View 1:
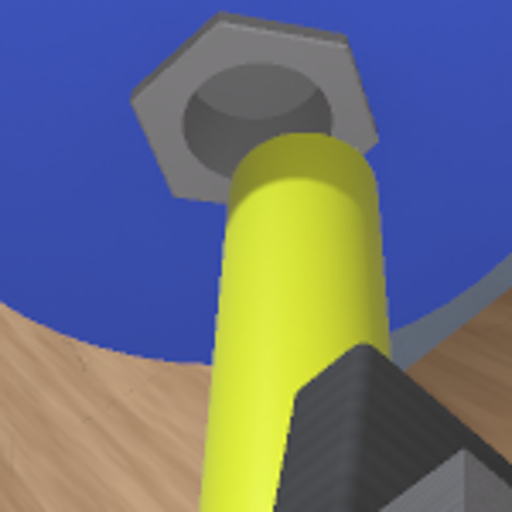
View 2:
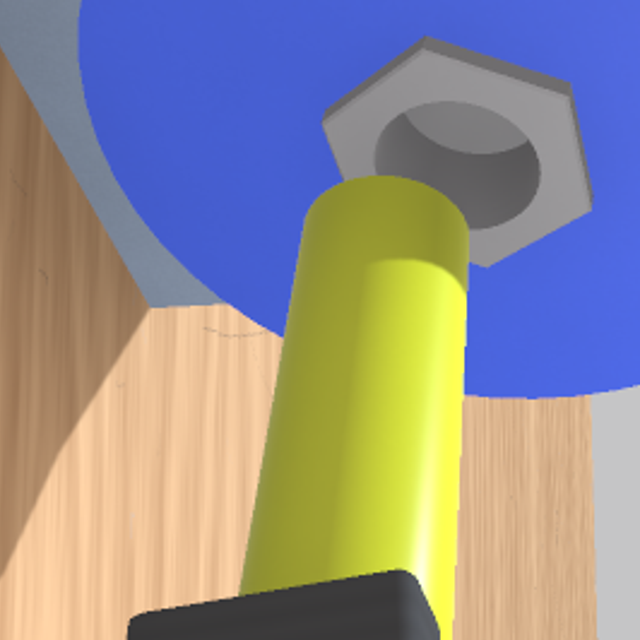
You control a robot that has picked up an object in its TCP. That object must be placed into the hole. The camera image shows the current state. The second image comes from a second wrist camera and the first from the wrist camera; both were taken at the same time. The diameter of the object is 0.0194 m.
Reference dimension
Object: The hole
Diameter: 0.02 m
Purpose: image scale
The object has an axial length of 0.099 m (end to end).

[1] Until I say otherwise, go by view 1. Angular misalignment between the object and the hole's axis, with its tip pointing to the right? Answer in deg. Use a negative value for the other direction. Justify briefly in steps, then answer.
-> Tip at (304, 195)
30 mm back along its center line: (303, 344)
If it were straight, that would be at (316, 364)
The difference has a component of 12.7 px to the left
At about 9.0 px/mm, that's 12.7 / 9.0 = 1.4 mm
Its back end leans asin(1.4 / 30) = 3° that way, so its tip points to the right
Answer: 3
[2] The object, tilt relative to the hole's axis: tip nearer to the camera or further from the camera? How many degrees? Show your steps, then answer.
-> If it were straight, the object would be seen about 40° from end-on
It's seen about 34° from end-on
Its back end leans 40 - 34 = 6° nearer to the camera, so its tip points further from the camera
Answer: Further, 6 degrees
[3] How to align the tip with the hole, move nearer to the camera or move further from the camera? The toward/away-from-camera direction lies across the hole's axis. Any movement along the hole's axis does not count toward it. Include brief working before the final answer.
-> View 1: tip at (304, 195), hole at (258, 124)
View 2: tip at (385, 237), hole at (456, 168)
Let g be the gap along the axis, d the offset away from view 1's camera, and s the offset to the right in view 1
s ≈ 5.5 mm
In view 1 it looks 9.6 mm out along the axis: 0.59 g + 0.8 d - 0.02 s = 9.6
In view 2 it looks 9.5 mm out along the axis: 0.66 g - 0.27 d + 0.7 s = 9.5
Solving: g = 10.4 mm, d = 4.5 mm
Answer: Nearer
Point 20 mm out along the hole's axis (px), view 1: (261, 220)
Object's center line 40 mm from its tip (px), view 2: (352, 538)
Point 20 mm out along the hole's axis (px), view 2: (428, 289)
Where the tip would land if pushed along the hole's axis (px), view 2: (402, 179)
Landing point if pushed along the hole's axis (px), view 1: (300, 147)
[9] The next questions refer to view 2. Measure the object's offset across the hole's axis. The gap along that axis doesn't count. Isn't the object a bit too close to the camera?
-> No
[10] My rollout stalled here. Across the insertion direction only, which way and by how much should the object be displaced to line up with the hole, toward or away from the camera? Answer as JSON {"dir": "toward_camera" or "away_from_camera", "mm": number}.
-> {"dir": "toward_camera", "mm": 3.7}
